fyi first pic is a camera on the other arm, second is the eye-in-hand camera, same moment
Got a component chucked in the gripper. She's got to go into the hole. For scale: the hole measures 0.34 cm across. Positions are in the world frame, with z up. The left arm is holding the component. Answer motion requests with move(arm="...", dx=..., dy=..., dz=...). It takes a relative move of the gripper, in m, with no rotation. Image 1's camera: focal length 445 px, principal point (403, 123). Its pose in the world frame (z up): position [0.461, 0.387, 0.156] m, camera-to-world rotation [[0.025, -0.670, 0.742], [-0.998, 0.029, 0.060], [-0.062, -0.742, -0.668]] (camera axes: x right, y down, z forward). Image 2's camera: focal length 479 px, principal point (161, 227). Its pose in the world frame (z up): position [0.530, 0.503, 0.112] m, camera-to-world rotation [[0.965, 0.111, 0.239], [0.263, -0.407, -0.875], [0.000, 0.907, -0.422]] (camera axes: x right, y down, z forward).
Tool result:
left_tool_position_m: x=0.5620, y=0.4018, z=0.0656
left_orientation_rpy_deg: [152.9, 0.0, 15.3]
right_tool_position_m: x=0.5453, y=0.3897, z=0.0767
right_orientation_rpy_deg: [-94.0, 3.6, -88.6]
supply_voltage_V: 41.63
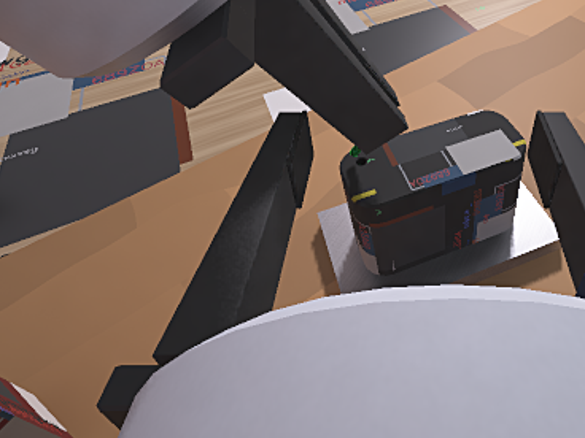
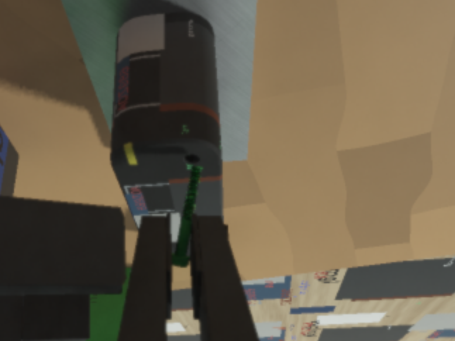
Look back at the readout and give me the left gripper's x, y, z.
x=0.5620, y=0.4018, z=0.0656
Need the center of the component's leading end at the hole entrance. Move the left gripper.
move(arm="left", dx=-0.0005, dy=-0.0021, dz=-0.0032)
